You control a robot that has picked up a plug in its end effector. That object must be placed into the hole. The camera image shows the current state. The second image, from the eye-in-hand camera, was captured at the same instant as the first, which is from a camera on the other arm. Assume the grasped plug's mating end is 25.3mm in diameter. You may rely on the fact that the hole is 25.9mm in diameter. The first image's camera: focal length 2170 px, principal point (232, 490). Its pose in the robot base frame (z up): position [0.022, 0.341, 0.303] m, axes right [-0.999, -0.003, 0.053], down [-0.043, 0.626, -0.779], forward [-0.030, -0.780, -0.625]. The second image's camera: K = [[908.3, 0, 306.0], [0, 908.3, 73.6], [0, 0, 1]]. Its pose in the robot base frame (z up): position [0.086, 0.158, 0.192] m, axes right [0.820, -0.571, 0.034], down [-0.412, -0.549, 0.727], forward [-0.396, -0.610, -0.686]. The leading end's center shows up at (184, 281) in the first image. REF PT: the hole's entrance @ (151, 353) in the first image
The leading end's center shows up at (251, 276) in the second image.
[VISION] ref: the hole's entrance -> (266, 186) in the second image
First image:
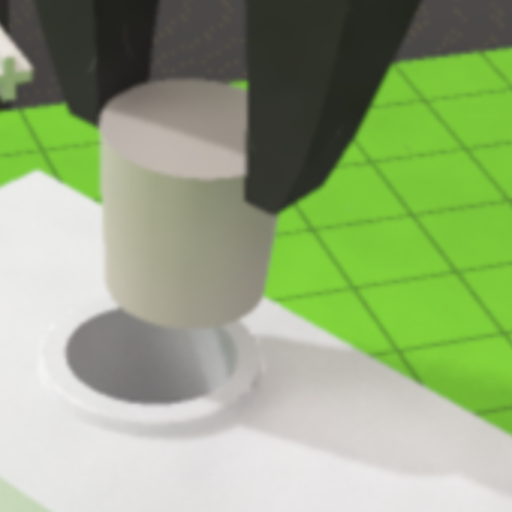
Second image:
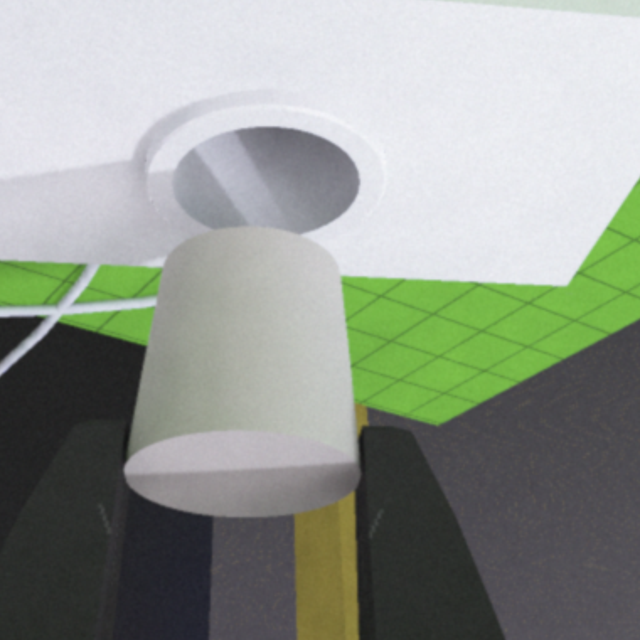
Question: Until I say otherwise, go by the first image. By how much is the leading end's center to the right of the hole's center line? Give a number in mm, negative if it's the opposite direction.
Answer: 4.4
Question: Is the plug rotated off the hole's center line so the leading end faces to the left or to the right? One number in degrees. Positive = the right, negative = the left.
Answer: -1.3
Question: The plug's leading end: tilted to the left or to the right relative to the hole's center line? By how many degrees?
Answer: left, 1.3°
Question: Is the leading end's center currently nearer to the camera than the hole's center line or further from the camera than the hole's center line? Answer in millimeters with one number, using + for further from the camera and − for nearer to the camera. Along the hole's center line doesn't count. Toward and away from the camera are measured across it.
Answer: 2.5
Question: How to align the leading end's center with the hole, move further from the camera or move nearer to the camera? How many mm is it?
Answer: nearer, 2.5 mm
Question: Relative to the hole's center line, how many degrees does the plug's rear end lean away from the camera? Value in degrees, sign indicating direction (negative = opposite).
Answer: -1.0
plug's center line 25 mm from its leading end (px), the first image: (195, 133)
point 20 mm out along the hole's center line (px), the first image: (155, 238)
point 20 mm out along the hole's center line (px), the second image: (267, 319)
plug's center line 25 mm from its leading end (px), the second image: (243, 469)
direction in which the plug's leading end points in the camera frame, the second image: [0.00, -0.73, 0.69]
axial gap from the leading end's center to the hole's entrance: 11.2 mm
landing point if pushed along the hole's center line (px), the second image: (252, 206)
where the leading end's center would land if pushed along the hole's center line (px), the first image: (181, 344)
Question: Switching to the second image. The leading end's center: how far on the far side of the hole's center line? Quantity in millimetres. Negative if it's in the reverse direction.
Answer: 4.7
